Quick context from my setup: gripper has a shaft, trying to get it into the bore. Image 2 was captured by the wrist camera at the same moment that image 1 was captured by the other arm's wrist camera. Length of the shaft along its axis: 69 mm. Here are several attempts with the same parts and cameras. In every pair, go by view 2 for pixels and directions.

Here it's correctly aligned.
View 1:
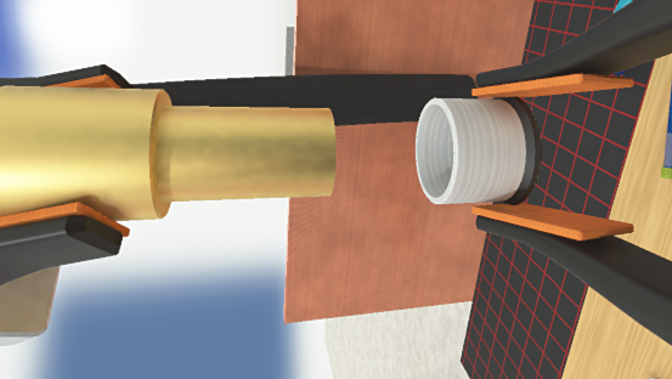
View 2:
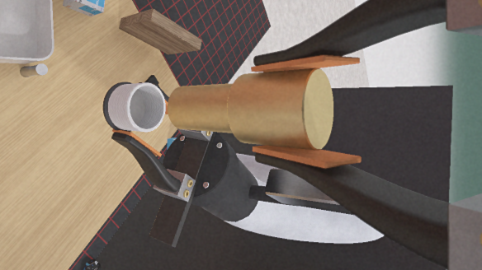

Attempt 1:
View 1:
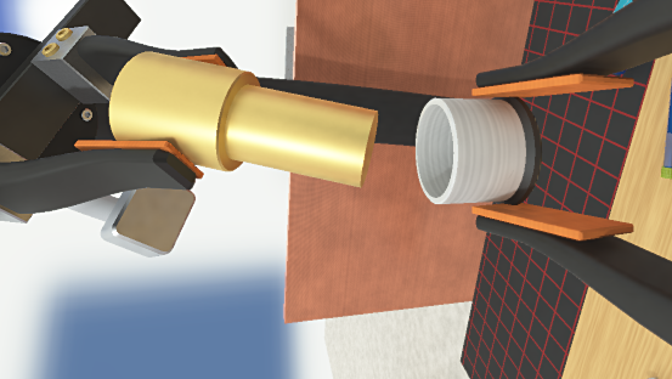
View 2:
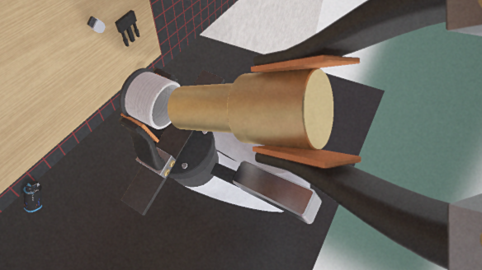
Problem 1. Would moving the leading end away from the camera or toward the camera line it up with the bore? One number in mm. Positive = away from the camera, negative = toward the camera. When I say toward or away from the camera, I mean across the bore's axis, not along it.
9.3
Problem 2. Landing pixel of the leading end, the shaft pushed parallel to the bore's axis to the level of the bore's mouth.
[160, 97]
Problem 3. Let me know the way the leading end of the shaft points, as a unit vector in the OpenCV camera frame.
[-0.73, 0.01, 0.68]

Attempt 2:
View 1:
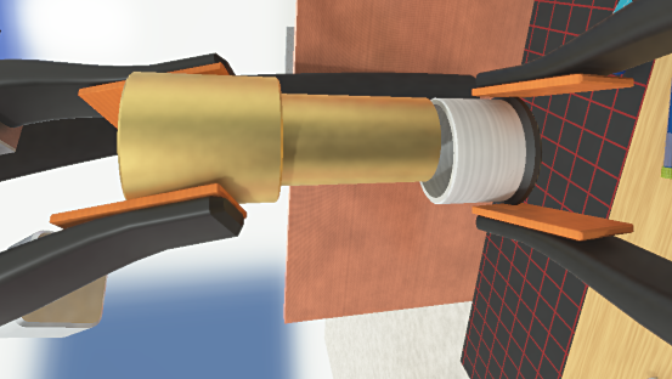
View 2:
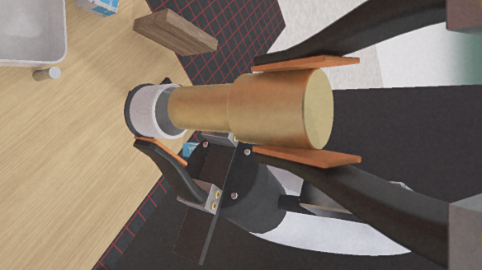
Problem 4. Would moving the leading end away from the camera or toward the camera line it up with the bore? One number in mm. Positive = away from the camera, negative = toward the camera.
-3.0
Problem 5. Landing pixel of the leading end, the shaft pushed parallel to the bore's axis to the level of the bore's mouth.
[178, 107]
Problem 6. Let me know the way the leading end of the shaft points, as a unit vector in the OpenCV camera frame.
[-0.73, 0.01, 0.68]

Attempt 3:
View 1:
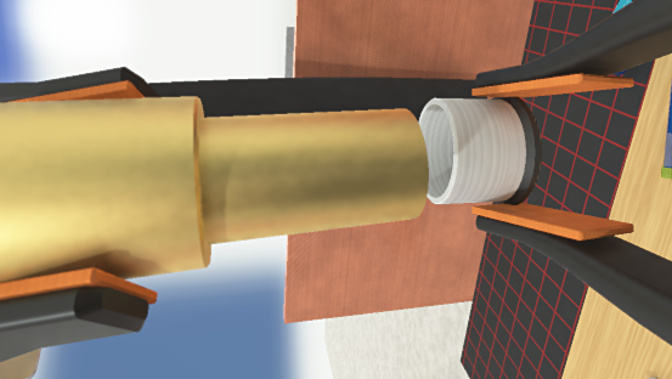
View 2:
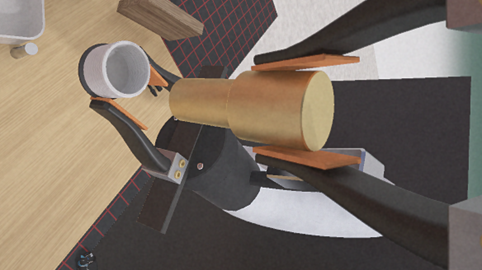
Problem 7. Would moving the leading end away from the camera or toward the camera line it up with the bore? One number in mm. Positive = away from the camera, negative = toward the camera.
-21.4
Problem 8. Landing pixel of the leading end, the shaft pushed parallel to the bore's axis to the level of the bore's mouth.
[162, 99]
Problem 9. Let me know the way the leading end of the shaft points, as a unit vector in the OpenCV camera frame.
[-0.71, -0.07, 0.70]
